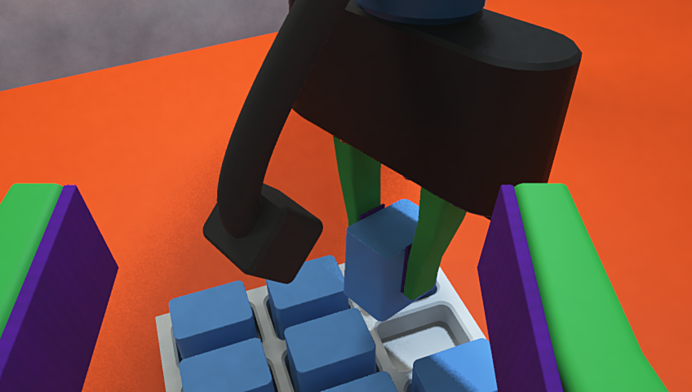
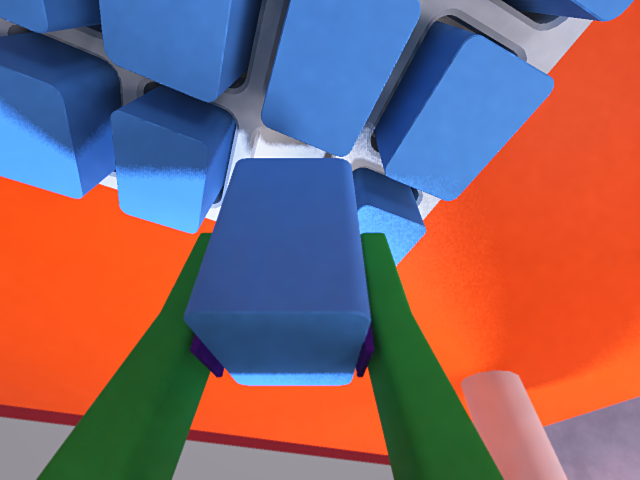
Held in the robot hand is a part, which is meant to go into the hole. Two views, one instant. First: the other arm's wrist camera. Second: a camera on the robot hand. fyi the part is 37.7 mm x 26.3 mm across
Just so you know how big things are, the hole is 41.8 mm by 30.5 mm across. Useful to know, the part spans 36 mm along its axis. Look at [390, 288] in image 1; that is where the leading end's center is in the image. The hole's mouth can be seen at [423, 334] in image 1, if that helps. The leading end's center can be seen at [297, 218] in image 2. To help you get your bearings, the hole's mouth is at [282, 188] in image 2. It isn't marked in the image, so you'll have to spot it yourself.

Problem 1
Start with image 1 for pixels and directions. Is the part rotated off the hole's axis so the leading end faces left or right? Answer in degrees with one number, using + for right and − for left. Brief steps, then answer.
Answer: Leading end at [390, 288]
30 mm back along its center line: [395, 237]
If it were straight, that would be at [391, 243]
The difference has a component of 3.6 px right
At about 2.32 px/mm, that's 3.6 / 2.32 = 1.6 mm
Its back end leans asin(1.6 / 30) = 3° that way, so its leading end points left
Final answer: -3
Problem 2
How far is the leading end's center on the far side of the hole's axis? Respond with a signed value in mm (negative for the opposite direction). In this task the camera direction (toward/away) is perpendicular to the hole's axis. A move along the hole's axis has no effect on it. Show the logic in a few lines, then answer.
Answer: Image 1: leading end at [390, 288], hole at [423, 334]
Image 2: leading end at [297, 218], hole at [282, 188]
Let g be the gap along the axis, d the offset away from image 1's camera, and s the offset to the right in image 1
s ≈ -17.2 mm
In image 1 it looks 18.6 mm out along the axis: 0.59 g + 0.8 d + 0.04 s = 18.6
In image 2 it looks 5.9 mm across the axis (right is positive): 0.85 d - 0.52 s = 5.9
Solving: g = 37.5 mm, d = -3.6 mm
Final answer: -3.6
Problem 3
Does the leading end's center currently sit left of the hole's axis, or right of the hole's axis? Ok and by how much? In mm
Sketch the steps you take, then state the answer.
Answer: Leading end at [390, 288], hole at [423, 334]
Gap along the axis ≈ 37.5 mm
Pushed straight in, it lands at [388, 337]
Its miss has a component of 34.4 px left
Scale that way ≈ 2.0 px/mm
Offset = 34.4 / 2.0 = 17.2 mm
Final answer: 17.2 mm left
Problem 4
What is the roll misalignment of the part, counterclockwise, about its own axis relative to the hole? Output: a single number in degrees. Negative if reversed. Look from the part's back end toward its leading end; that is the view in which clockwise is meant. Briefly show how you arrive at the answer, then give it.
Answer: Across its leading end, its midline runs from [370, 274] to [410, 304]
Matched to the hole, that would run from [379, 270] to [401, 308]
So it's rolled about 22° counterclockwise
Final answer: +22
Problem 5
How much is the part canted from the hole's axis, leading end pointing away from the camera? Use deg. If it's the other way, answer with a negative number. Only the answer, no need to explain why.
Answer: -7
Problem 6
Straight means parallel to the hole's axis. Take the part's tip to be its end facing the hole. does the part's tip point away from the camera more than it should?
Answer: no
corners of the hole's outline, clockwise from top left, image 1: [373, 323], [446, 300], [474, 345], [397, 372]
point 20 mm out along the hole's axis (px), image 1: [425, 309]
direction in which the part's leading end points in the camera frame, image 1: [-0.04, 0.82, 0.57]
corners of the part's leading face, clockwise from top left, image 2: [231, 157], [353, 157], [342, 260], [260, 260]
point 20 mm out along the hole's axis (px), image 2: [274, 219]
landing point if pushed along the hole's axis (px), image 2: [307, 156]
